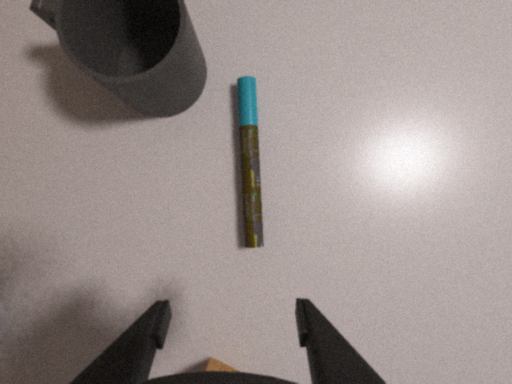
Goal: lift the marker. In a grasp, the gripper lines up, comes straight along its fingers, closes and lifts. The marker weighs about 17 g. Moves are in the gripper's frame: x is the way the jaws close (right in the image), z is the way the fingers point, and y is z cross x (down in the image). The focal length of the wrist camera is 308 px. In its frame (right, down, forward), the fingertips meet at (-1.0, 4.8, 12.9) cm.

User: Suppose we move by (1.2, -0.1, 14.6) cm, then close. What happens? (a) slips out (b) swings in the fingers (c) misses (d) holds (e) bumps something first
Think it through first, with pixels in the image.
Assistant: Open fingertips: (226, 163) and (289, 162)
Their height above the table: 1.0 cm
Way in: clear.
The fingers overlap it by 0.9 cm from their tips.
Width at the pads: 1.5 cm
Once gripped, the pads press on it about 5° from head-on.
Weight: about 17 g
Center of mass: (250, 162)
The pads can hold that.
Answer: d

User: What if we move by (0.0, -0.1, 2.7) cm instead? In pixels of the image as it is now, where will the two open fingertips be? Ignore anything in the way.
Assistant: (183, 261) and (289, 260)

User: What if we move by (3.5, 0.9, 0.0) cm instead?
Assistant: (254, 320) and (374, 319)

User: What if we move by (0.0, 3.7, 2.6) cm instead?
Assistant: (191, 314) and (286, 313)

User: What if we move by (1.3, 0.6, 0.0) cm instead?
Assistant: (203, 316) and (325, 315)
